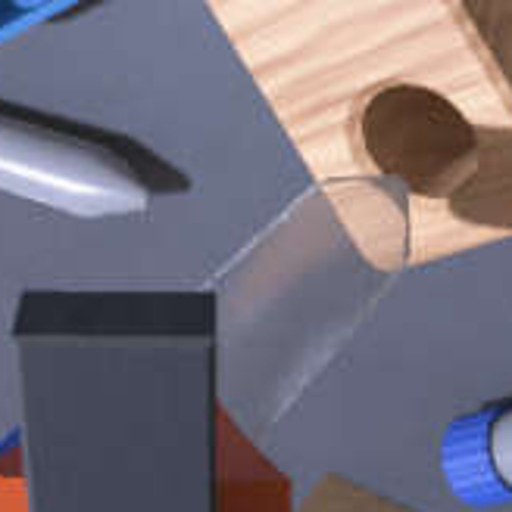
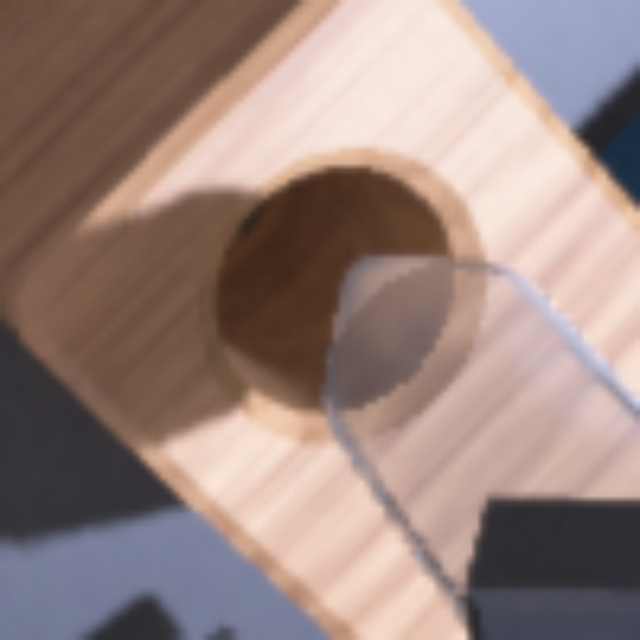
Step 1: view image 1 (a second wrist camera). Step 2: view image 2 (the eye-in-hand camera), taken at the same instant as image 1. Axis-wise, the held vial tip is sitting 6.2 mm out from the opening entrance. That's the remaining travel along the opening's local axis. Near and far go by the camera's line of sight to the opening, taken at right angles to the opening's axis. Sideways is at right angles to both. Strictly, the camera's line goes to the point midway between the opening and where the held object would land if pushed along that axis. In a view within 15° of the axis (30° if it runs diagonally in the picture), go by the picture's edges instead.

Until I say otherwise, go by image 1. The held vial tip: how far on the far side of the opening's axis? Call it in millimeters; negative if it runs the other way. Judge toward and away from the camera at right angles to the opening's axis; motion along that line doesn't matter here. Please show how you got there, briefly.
Image 1: tip at (394, 188), opening at (413, 148)
Image 2: tip at (372, 282), opening at (346, 298)
Let g be the gap along the axis, d the offset away from image 1's camera, and s the offset to the right in image 1
s ≈ 1.9 mm
In image 1 it looks 5.9 mm out along the axis: 0.64 g + 0.77 d - 0.01 s = 5.9
In image 2 it looks -2.0 mm across the axis (down is positive): -0.97 d + 0.23 s = -2.0
Solving: g = 6.2 mm, d = 2.5 mm
So: +2.5
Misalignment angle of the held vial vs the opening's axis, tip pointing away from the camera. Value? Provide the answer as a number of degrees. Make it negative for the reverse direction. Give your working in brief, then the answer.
Tip at (394, 188)
50 mm back along its center line: (224, 367)
If it were straight, that would be at (195, 397)
The difference has a component of 37.8 px closer to the camera
At about 5.28 px/mm, that's 37.8 / 5.28 = 7.2 mm
Its back end leans asin(7.2 / 50) = 8° that way, so its tip points farther from the camera
So: +8
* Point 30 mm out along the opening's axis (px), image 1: (308, 258)
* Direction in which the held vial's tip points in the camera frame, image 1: [0.48, -0.29, 0.83]
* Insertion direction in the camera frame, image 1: [0.54, -0.39, 0.75]
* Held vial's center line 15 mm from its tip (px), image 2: (446, 377)
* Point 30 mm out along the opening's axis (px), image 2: (526, 436)
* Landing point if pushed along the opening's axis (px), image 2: (339, 257)
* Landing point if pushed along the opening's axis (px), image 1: (414, 166)
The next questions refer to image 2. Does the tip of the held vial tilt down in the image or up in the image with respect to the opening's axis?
Up
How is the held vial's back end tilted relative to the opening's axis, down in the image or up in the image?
Down
